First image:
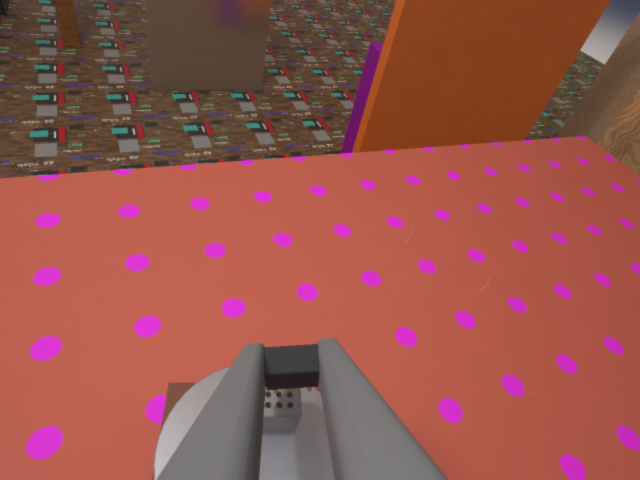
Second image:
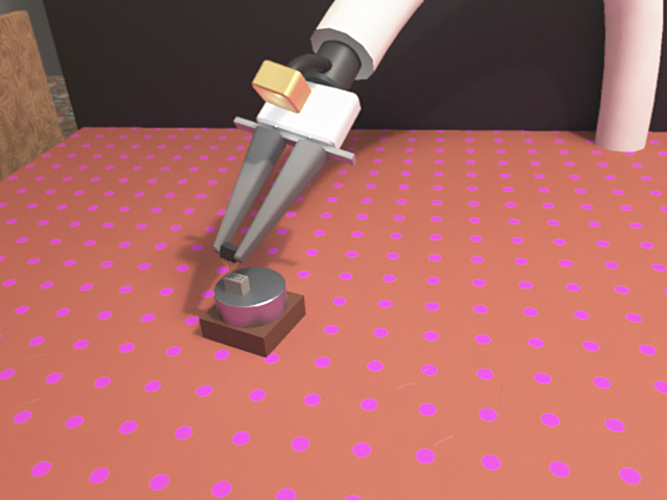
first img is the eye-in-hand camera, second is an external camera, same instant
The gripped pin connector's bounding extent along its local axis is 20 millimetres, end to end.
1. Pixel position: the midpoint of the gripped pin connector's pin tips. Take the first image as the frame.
(292, 384)

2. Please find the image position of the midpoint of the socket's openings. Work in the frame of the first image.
(274, 399)

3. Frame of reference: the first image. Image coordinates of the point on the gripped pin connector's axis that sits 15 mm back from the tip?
(291, 365)

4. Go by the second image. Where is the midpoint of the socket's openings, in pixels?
(235, 277)

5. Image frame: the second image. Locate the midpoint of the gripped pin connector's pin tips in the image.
(229, 266)

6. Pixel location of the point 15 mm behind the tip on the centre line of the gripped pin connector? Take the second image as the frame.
(230, 251)

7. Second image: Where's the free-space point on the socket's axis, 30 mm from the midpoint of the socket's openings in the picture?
(231, 246)

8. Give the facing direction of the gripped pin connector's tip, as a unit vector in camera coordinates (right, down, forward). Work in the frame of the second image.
[-0.14, 0.86, 0.50]

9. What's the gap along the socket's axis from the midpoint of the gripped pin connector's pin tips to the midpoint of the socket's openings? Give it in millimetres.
9.6 mm

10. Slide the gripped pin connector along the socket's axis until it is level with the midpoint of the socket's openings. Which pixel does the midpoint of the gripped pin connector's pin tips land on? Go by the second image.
(231, 276)

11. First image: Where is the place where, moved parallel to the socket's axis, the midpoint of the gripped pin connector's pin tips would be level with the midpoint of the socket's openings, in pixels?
(288, 398)

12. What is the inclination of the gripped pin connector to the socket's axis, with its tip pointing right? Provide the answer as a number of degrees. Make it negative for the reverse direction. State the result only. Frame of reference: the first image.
8

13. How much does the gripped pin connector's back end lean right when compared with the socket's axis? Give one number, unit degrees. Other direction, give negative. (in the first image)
-8

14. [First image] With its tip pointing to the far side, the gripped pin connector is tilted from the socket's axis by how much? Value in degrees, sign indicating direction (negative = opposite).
8

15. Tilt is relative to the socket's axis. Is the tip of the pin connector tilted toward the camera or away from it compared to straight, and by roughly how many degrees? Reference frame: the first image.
Away from the camera, 8°

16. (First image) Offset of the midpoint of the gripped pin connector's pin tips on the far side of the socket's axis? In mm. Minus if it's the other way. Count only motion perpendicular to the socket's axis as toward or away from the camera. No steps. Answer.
1.7

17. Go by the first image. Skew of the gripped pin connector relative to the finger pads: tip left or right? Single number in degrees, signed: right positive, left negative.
0

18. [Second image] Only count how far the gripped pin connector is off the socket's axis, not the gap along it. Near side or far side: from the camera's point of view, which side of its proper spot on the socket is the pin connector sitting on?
Far side

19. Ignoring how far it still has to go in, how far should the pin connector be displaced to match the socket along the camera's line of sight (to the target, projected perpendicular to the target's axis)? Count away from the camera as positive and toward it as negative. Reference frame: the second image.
-2.7 mm
